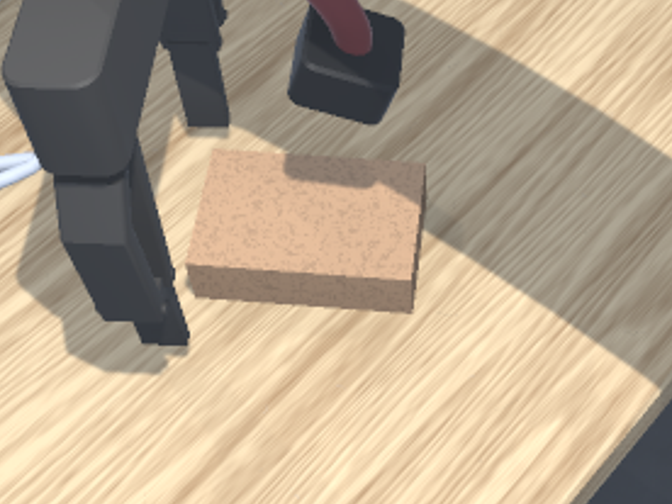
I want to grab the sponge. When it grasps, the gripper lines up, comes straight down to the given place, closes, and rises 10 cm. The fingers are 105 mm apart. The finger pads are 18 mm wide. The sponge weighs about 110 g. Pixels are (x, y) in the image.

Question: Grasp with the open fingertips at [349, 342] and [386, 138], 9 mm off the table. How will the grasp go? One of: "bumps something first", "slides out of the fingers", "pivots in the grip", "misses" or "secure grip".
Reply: secure grip
